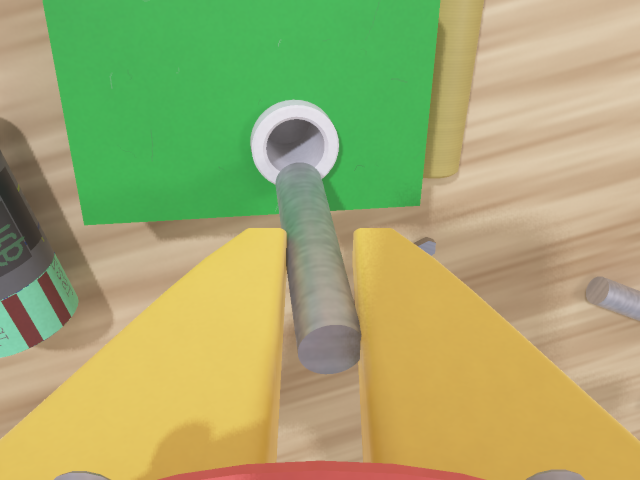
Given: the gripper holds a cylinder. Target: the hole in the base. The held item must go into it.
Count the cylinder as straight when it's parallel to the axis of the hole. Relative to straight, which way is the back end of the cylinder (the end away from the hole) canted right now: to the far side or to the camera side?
Far side

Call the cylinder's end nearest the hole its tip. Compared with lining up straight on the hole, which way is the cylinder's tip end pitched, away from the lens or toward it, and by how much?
Toward the lens, 5°

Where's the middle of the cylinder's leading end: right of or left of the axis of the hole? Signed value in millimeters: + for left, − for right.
1.7

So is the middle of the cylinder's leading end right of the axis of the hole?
No

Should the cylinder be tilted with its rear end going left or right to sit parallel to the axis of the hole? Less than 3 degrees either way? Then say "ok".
Right

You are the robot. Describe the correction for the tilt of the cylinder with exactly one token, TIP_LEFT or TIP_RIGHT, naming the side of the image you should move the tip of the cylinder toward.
TIP_LEFT

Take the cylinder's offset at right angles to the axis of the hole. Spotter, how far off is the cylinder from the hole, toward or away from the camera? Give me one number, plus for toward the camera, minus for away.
-4.7 mm

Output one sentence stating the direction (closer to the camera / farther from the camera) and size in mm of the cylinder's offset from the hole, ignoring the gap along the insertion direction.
The cylinder is 4.7 mm farther from the camera.
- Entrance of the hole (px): [296, 148]
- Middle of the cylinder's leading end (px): [298, 183]
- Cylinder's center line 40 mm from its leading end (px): [327, 327]
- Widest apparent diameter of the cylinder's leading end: 47 px
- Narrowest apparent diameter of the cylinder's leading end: 40 px
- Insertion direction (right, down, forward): [-0.17, -0.47, 0.87]
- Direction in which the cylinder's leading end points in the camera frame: [-0.13, -0.56, 0.82]
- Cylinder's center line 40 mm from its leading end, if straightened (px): [338, 302]
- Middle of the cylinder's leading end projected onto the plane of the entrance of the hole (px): [295, 173]
